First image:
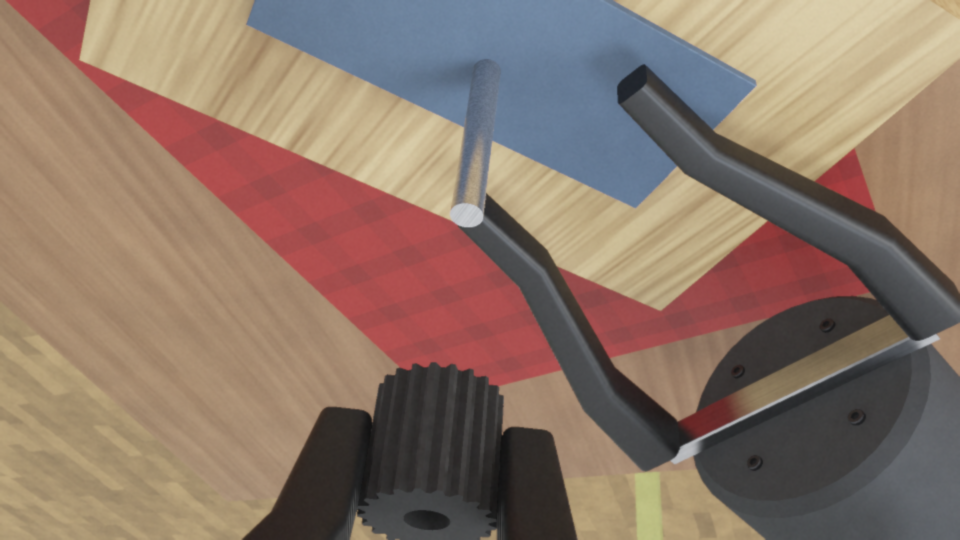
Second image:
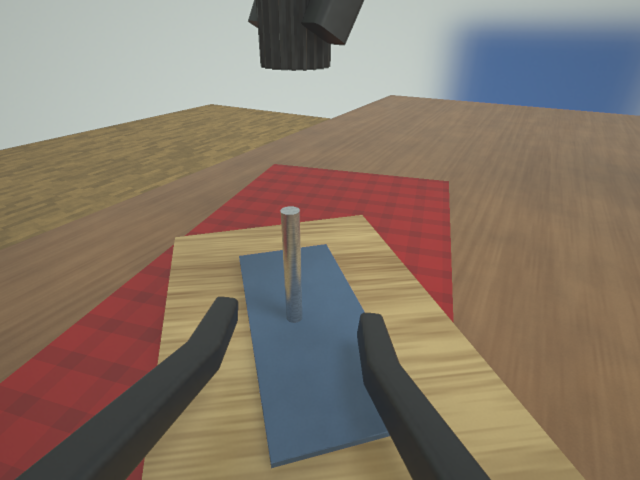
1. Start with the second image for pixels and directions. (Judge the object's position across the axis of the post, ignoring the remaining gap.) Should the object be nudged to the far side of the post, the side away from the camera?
No
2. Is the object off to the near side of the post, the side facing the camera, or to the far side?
far
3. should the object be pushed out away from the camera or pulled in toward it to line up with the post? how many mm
pulled in toward the camera, 2.3 mm
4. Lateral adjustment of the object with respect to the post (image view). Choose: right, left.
Left
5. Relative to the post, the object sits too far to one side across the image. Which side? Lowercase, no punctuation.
right
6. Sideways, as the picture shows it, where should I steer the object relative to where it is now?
Further left
